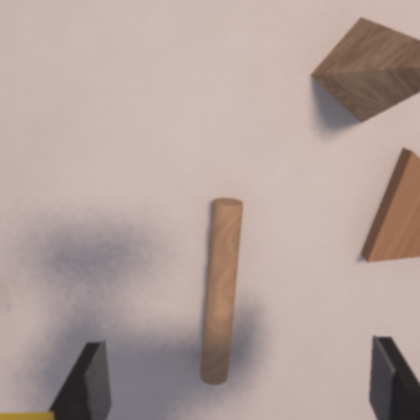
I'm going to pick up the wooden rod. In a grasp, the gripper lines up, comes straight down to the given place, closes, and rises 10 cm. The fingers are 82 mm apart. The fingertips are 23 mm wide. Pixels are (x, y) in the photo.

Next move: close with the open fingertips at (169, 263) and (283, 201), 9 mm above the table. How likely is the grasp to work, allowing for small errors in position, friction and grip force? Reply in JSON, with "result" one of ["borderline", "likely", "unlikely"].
{"result": "borderline"}
